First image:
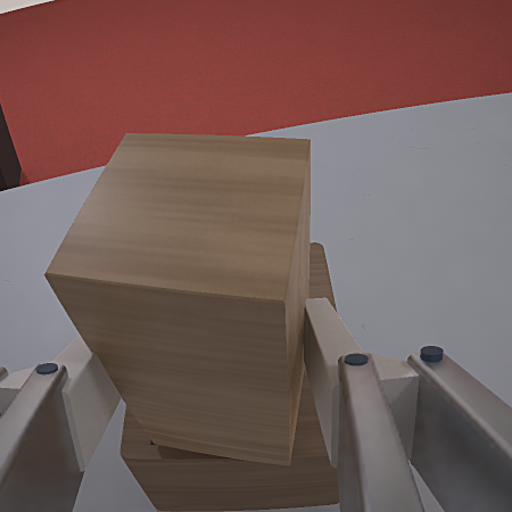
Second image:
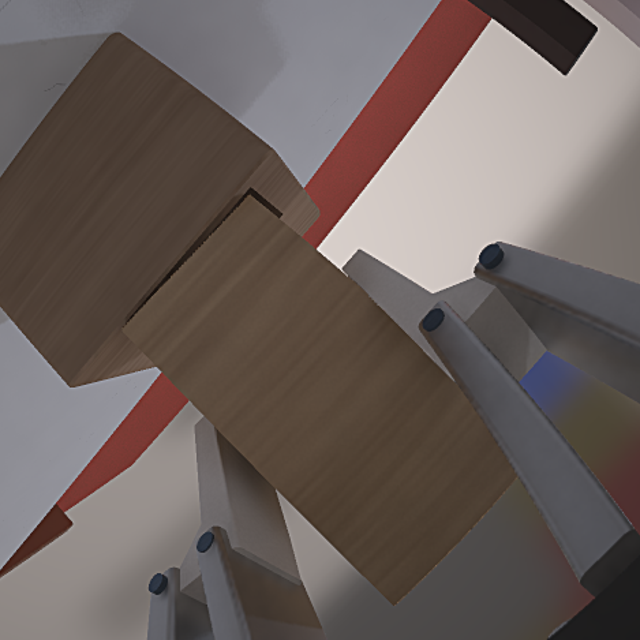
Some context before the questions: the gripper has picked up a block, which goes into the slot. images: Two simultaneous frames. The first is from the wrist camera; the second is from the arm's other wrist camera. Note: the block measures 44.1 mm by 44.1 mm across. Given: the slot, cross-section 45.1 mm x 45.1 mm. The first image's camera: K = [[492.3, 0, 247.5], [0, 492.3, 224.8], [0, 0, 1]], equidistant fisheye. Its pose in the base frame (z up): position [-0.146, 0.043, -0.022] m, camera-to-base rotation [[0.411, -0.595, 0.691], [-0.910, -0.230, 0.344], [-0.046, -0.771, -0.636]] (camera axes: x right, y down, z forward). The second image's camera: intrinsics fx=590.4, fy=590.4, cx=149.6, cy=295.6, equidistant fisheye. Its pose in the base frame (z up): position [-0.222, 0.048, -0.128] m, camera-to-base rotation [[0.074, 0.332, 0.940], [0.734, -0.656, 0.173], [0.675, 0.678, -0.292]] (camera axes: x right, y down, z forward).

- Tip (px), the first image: (233,395)
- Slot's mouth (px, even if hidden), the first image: (219,386)
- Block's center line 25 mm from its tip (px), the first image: (224,360)
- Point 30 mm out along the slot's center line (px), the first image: (210,334)
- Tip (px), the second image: (206,285)
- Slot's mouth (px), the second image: (216,263)
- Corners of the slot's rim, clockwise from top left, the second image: (250,186), (283,214), (190,320), (131,325)
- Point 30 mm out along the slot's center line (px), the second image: (294,338)
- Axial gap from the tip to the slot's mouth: 3.4 mm
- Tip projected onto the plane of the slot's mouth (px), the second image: (197,276)
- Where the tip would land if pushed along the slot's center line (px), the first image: (234,400)

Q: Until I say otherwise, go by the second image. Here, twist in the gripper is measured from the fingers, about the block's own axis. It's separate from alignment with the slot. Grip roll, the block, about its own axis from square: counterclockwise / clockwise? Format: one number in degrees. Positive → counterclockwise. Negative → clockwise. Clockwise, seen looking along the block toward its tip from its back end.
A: -12.2

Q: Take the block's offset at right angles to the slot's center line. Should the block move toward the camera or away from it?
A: away

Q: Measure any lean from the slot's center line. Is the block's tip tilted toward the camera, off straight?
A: No.

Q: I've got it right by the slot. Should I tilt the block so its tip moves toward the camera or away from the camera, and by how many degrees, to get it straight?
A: Tip toward the camera, 5.9°

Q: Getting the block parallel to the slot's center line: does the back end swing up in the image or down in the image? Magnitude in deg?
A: 1.2 degrees down

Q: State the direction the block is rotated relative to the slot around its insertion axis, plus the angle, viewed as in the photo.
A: clockwise, 12.4°
